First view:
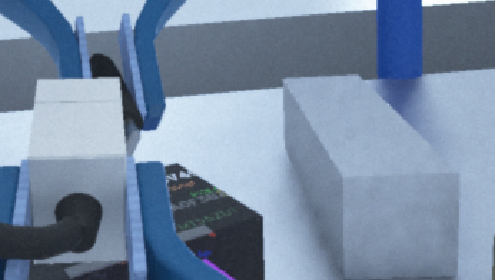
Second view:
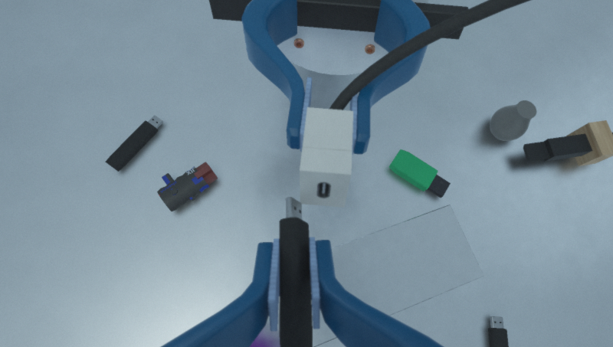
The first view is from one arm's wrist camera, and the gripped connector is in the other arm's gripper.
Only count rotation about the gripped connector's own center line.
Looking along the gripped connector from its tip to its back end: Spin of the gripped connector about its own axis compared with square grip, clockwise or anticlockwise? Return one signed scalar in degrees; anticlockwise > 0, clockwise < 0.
-25

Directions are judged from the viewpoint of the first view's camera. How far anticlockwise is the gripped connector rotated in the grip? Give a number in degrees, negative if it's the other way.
-25

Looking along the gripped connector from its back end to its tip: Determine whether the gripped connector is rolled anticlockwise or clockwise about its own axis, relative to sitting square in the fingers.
Anticlockwise
